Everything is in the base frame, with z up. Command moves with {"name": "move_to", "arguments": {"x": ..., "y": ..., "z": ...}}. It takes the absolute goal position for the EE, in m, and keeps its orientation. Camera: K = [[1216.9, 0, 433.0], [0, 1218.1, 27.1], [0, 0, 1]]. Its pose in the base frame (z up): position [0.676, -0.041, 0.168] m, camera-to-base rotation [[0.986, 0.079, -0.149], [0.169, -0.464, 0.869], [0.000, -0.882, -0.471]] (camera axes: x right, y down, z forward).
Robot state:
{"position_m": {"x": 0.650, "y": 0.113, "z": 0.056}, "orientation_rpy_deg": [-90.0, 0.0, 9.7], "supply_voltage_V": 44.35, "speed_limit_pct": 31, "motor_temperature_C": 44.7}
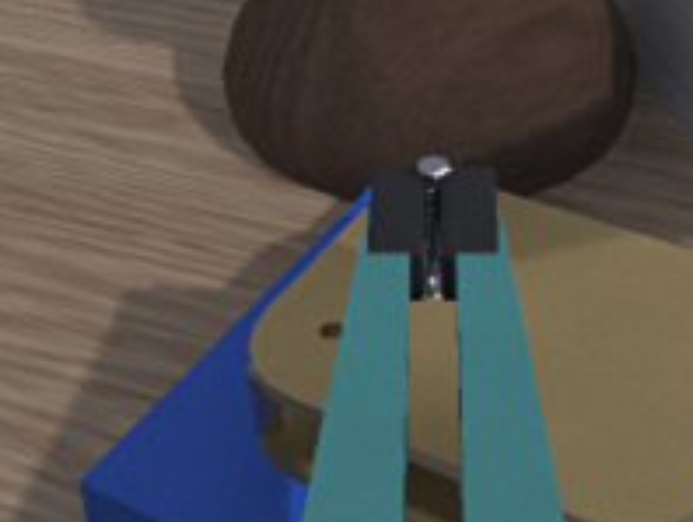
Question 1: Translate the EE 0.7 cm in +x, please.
{"name": "move_to", "arguments": {"x": 0.657, "y": 0.113, "z": 0.056}}
